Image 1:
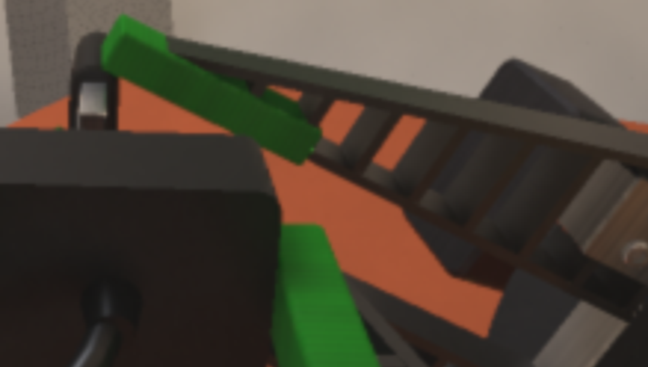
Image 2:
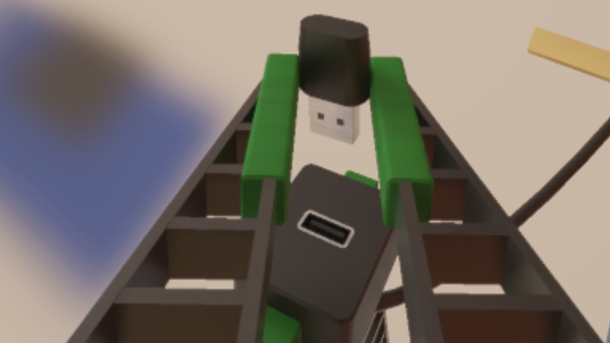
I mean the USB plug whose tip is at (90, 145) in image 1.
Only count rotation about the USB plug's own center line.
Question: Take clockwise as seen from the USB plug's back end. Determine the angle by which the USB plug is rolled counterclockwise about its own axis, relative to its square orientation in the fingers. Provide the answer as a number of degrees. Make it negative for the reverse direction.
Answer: -26
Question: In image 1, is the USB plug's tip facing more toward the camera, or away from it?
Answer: Toward
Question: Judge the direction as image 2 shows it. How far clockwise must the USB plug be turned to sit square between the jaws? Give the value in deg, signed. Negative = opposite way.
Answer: -26
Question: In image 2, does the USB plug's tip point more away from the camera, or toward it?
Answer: Away
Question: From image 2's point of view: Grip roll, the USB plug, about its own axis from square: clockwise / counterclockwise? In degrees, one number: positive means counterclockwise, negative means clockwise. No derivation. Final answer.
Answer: -26
